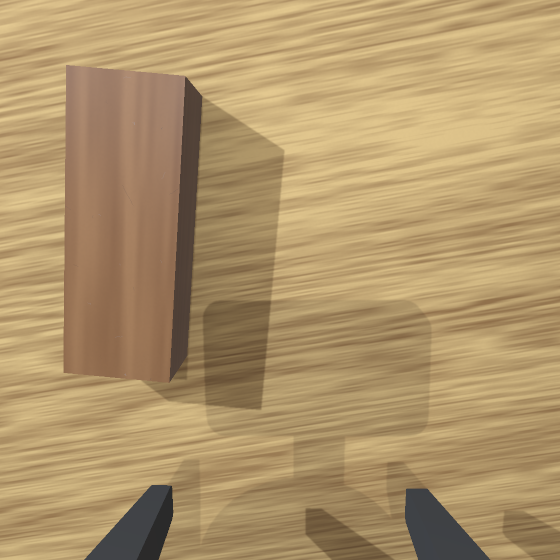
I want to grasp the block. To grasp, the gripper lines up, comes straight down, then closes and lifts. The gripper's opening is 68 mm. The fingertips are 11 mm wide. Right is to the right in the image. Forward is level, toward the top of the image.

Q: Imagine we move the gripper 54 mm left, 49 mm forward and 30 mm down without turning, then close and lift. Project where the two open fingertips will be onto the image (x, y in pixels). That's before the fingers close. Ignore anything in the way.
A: [31, 312] and [229, 313]

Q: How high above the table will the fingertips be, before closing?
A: 11 mm

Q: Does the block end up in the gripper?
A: Yes.
